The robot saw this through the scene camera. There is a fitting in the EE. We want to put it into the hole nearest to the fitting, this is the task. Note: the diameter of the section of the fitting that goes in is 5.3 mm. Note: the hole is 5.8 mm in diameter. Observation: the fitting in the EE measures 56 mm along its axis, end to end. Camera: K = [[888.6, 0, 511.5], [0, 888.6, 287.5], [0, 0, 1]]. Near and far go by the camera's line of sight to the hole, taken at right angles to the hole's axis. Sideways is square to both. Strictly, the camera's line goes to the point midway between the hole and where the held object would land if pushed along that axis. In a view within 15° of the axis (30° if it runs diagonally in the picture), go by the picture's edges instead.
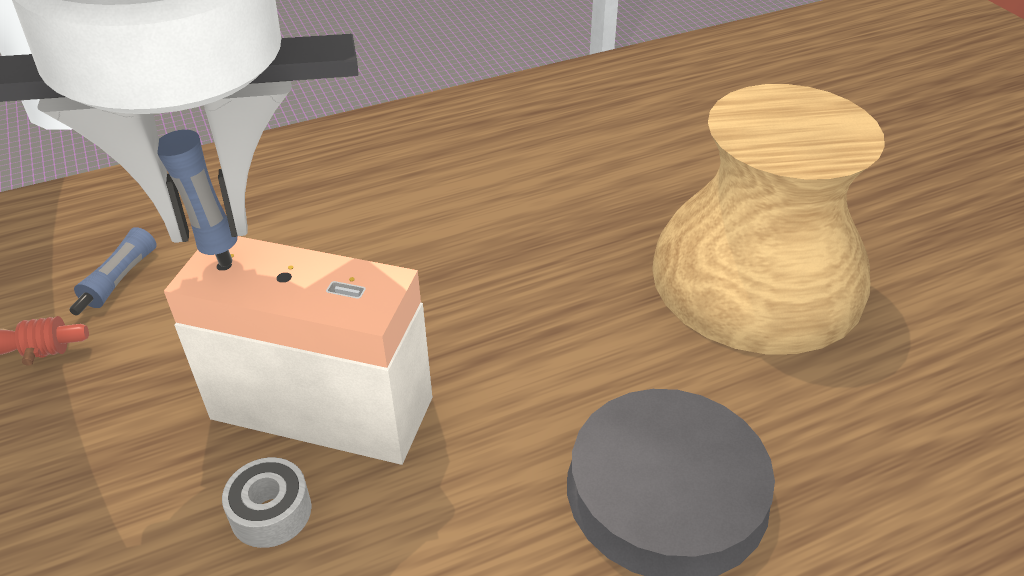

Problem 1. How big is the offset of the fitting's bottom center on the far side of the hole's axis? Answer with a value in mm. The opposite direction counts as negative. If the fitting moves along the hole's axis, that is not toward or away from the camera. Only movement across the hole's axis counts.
1
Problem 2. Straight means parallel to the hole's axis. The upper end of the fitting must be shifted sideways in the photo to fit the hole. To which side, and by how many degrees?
Right, 4°
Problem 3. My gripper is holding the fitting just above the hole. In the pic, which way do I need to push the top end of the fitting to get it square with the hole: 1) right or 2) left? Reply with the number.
1
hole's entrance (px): [224, 265]
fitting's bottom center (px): [226, 262]
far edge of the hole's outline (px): [222, 261]
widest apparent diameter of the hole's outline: 16 px
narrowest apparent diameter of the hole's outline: 10 px
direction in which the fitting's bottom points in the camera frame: [0.07, 0.71, 0.70]
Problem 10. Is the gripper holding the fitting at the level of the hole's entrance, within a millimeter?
yes
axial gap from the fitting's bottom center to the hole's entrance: 0 mm
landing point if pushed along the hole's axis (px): [226, 263]
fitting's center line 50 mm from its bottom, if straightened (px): [193, 154]
